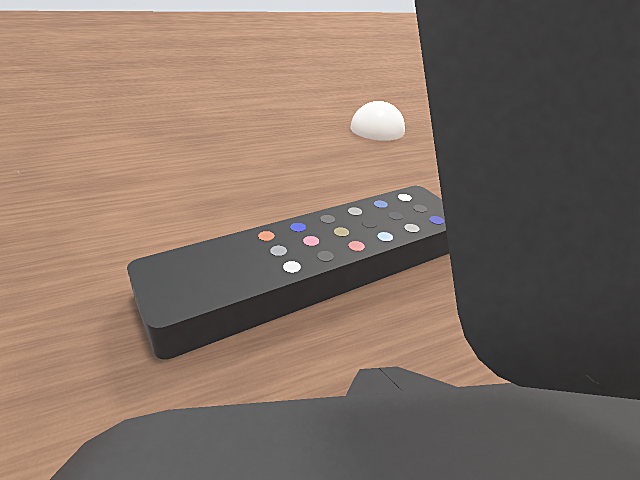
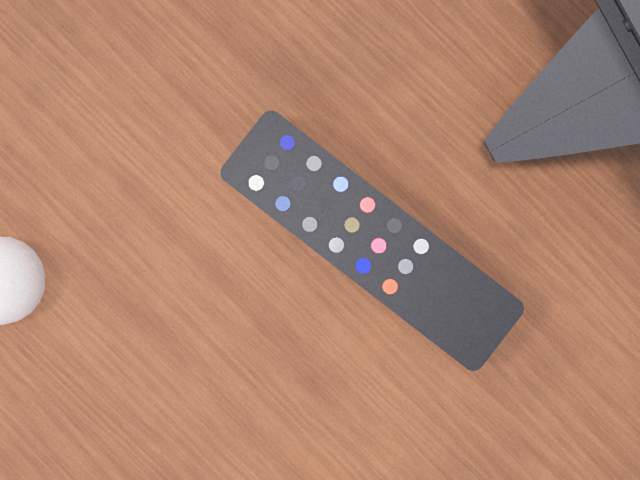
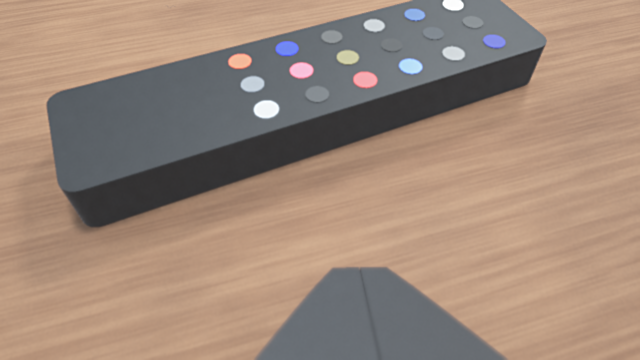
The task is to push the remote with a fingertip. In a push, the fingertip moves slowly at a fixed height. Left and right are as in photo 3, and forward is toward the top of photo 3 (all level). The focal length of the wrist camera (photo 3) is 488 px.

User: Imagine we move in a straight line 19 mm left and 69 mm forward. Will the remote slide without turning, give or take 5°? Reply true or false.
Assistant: false

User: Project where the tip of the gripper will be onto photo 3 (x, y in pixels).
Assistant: [287, 91]

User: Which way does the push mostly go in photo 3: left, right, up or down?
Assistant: up
